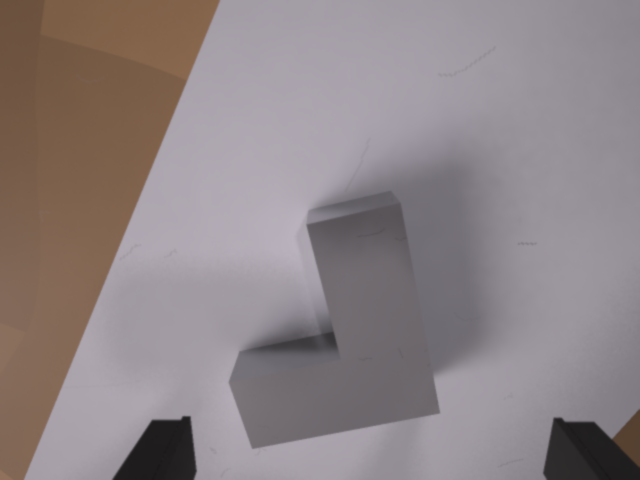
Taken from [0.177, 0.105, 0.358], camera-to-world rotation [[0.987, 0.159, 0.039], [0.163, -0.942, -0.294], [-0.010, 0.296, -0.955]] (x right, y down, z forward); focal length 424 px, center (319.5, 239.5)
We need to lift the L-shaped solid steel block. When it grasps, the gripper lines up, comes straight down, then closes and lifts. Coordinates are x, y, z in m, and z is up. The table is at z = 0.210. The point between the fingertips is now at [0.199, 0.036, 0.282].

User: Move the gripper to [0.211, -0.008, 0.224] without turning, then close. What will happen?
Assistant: A finger hits the L-shaped solid steel block on the way in.
